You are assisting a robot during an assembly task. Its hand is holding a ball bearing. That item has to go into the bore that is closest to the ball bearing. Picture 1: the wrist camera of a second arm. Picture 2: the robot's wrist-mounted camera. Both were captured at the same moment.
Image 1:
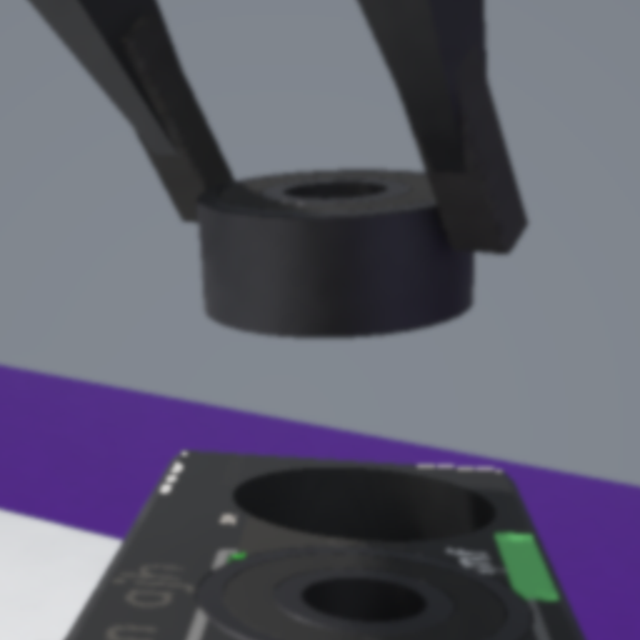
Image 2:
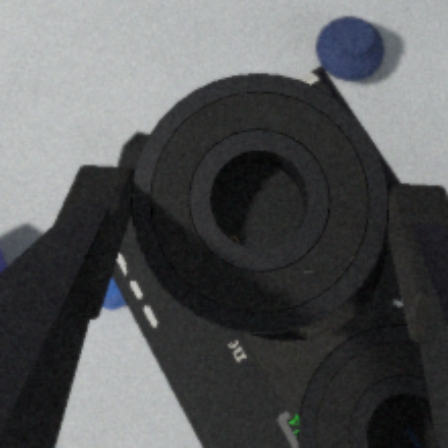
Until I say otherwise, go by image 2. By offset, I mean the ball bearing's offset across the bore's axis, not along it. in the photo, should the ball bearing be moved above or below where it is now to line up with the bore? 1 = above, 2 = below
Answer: 1
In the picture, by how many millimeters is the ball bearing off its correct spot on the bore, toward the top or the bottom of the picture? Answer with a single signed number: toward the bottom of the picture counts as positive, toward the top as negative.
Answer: +2 mm
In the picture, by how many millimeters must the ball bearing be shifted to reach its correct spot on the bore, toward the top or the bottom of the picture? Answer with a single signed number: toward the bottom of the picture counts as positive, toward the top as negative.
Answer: -2 mm
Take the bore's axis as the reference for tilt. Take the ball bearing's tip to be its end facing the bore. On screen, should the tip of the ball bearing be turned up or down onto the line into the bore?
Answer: down
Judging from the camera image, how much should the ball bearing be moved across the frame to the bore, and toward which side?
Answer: 6 mm toward the right
